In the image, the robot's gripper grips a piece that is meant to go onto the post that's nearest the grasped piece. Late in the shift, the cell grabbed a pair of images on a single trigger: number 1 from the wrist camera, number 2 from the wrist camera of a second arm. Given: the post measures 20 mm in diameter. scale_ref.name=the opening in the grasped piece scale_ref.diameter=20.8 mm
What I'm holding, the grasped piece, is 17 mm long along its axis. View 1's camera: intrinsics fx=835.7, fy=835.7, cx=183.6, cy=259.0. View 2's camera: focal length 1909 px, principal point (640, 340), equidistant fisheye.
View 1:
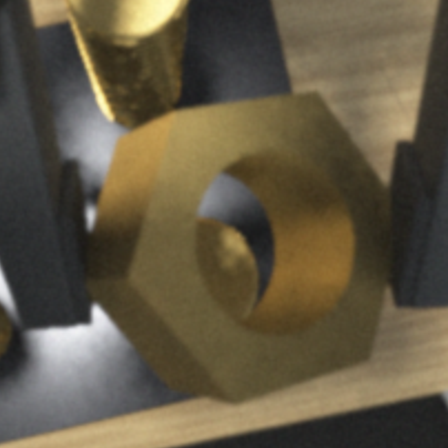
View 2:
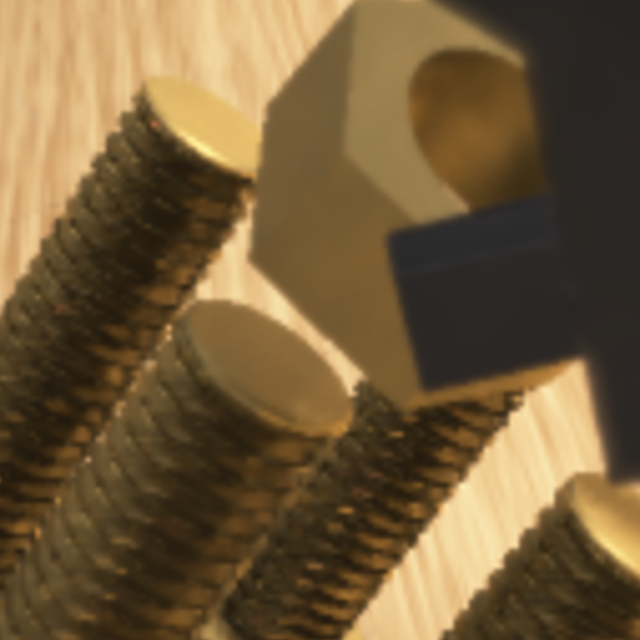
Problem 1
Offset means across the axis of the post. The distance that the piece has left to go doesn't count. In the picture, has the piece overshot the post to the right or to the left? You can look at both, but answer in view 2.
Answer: It has overshot to the right.

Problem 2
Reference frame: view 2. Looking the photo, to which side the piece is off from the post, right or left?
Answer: Right

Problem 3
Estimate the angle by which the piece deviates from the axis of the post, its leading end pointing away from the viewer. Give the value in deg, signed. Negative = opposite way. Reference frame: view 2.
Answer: 24

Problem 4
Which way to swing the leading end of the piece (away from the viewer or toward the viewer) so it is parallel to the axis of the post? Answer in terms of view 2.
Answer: toward
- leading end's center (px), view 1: (207, 250)
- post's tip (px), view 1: (194, 280)
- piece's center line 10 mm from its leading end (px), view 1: (246, 245)
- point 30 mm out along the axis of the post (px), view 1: (204, 281)
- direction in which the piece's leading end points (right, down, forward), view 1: [-0.44, 0.04, 0.90]
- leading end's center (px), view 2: (405, 247)
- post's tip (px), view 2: (272, 360)
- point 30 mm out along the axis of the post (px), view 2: (447, 110)
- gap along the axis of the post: 17.1 mm
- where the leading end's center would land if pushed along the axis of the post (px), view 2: (307, 385)
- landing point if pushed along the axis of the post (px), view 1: (201, 254)

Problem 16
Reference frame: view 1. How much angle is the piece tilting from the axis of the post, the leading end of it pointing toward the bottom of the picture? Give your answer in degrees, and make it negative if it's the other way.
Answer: 1

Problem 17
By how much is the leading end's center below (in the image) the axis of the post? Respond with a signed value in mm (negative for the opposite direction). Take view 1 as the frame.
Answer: -4.0

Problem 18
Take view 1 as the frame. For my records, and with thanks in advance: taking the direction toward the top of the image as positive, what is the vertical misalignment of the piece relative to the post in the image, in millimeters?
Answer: +4.0 mm
